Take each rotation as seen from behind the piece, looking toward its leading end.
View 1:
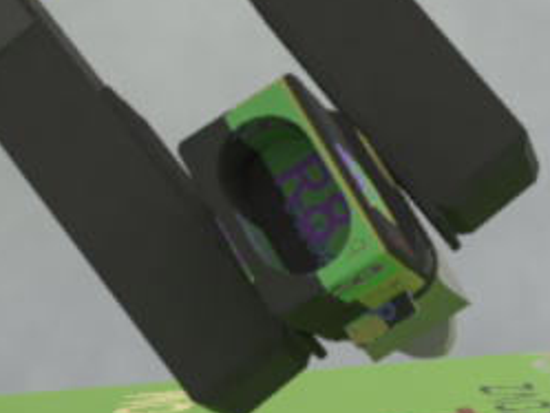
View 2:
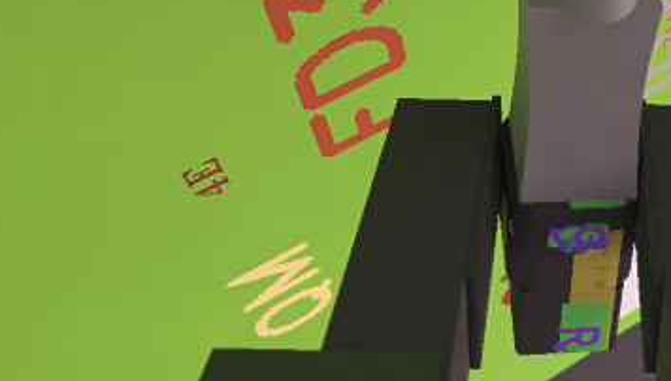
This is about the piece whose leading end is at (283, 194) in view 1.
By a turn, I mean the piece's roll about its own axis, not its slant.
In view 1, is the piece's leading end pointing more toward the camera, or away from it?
Toward
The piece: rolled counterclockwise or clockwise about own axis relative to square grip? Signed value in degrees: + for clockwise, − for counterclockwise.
-8
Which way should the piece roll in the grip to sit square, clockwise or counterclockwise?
Clockwise
